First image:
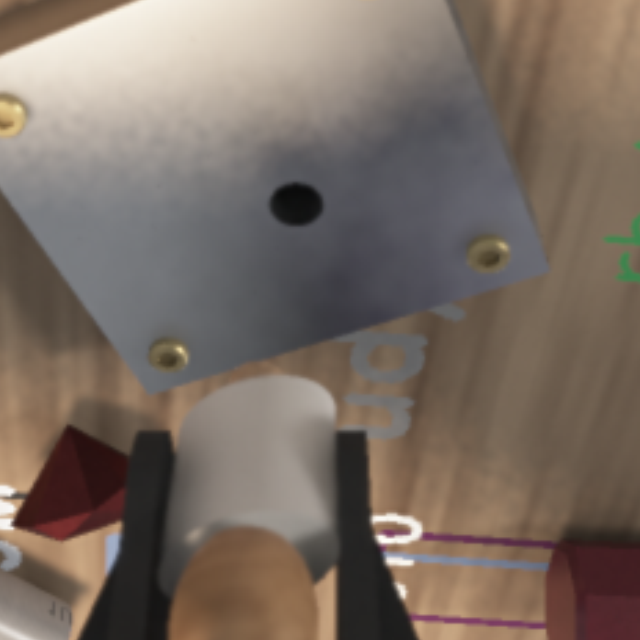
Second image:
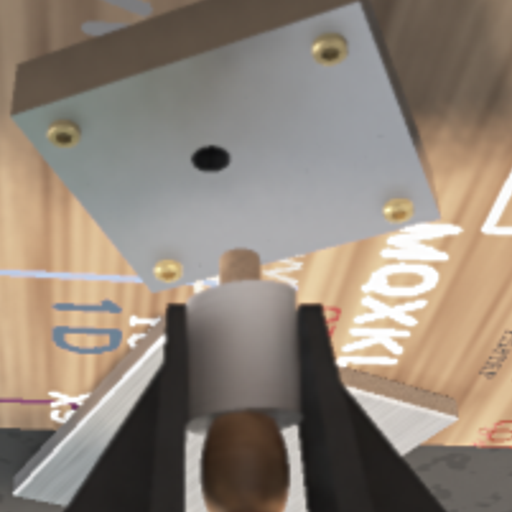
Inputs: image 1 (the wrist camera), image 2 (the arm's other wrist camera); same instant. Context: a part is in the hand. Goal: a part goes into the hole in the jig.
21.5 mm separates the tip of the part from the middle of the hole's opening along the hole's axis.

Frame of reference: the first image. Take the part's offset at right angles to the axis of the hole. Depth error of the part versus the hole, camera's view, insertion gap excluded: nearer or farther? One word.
farther
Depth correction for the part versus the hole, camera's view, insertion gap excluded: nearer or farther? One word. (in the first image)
nearer
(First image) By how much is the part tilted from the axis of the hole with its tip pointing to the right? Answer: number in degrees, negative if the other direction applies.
-0.1
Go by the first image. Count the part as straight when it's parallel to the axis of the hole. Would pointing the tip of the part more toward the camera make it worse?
No
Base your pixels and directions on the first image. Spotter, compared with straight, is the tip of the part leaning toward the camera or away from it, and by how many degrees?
Away from the camera, 8.4°
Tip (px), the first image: (258, 382)
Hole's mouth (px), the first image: (296, 204)
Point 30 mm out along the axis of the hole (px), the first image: (291, 415)
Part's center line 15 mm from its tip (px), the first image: (252, 494)
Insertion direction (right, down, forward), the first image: [0.01, -0.60, 0.80]
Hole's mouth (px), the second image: (211, 159)
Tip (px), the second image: (239, 257)
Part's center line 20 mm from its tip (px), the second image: (243, 403)
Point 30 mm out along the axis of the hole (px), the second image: (215, 333)
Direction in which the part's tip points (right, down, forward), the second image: [0.00, -0.89, 0.46]
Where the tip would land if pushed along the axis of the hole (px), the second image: (234, 136)
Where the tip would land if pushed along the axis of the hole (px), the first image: (266, 240)
